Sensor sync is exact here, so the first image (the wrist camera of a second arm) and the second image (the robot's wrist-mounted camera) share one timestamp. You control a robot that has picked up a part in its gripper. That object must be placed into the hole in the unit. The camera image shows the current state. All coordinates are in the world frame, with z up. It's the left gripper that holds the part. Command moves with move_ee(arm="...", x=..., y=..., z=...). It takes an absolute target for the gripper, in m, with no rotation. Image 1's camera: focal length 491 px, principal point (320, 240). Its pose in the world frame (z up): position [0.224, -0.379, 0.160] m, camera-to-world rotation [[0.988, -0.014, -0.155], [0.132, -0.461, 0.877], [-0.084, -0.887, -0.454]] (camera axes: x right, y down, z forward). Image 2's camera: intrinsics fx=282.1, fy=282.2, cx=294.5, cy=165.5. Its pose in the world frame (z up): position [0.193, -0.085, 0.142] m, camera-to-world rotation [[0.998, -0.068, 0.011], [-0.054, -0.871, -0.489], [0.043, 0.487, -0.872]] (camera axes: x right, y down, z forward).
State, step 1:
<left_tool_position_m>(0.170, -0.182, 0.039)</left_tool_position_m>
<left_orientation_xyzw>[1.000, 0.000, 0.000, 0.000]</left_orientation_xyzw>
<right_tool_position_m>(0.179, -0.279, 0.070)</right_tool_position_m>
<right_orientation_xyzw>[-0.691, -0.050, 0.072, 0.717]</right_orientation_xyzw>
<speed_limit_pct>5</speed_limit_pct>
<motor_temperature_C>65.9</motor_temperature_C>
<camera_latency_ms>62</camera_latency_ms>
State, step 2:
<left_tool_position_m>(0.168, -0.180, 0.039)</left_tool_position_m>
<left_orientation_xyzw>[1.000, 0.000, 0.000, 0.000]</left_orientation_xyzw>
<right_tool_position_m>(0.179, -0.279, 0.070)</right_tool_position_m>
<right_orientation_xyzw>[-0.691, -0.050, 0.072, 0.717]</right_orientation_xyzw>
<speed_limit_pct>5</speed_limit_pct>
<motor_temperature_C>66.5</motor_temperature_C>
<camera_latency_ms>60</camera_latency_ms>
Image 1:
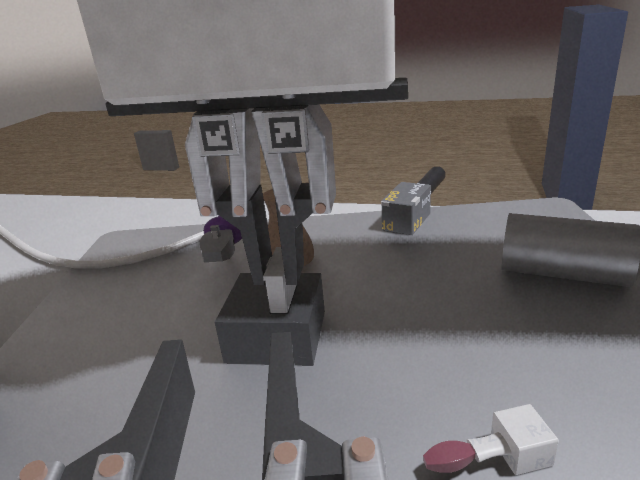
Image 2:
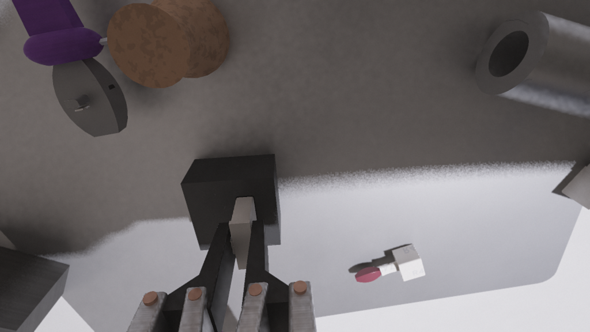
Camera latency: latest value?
60 ms
